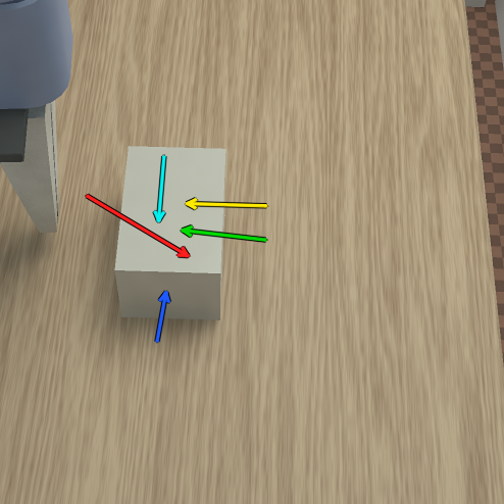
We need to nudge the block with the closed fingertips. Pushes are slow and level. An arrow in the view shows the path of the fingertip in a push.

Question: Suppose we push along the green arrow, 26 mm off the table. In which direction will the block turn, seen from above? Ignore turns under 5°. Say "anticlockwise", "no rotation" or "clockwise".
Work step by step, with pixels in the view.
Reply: The push goes from [265, 239] to [182, 230].
In the view, it goes mostly left.
The center of mass is at [174, 232].
The push's line passes through the center of mass.
Pushing left, through the center of mass, slides it with almost no turn.
Answer: no rotation
